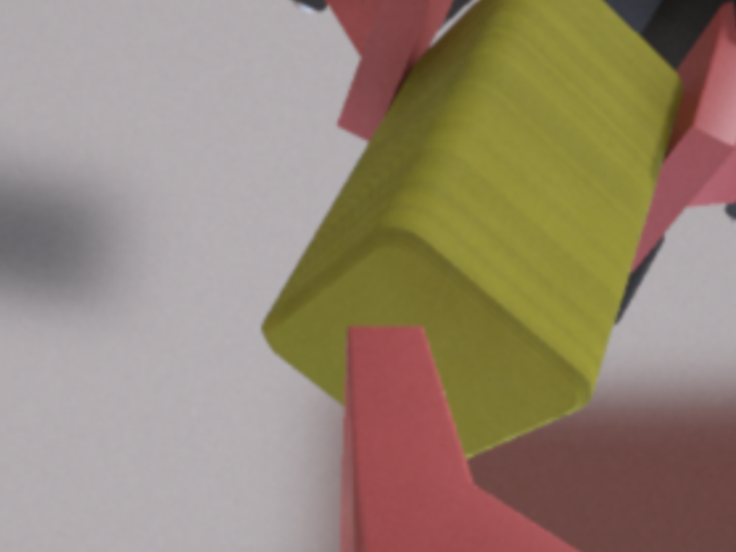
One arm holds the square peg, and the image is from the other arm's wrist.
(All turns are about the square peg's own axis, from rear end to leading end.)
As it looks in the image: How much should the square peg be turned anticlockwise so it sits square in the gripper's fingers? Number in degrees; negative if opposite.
19

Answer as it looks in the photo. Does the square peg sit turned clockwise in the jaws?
yes
